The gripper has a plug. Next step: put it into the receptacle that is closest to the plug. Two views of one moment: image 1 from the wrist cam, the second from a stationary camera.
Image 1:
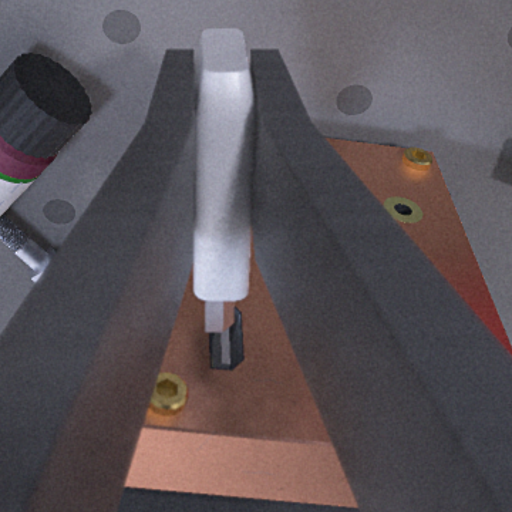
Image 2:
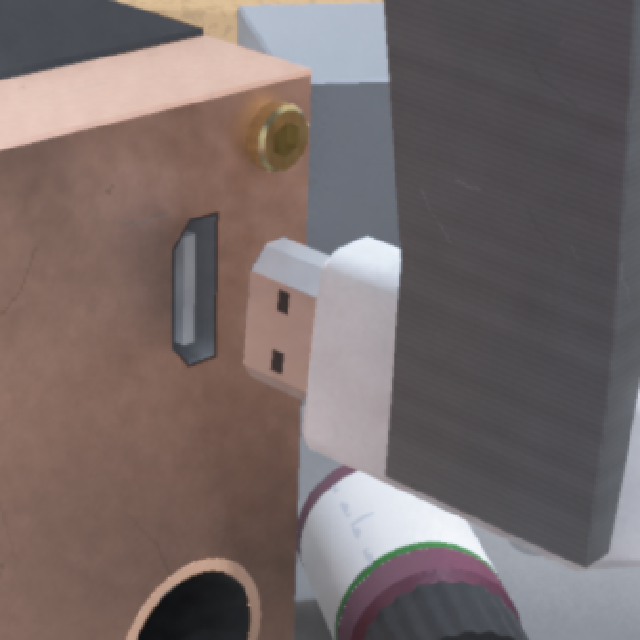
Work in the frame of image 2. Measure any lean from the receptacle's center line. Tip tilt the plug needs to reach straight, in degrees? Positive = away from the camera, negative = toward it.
+10°

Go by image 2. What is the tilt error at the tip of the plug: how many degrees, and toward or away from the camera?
10° toward the camera

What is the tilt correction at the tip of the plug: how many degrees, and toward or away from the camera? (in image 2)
10° away from the camera

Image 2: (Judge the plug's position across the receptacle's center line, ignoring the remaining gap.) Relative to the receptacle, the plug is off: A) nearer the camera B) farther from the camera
B

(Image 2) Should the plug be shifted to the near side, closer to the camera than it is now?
Yes

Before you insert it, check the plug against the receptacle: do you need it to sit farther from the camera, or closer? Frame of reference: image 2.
Closer

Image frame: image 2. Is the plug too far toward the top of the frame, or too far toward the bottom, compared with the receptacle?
Too far toward the top
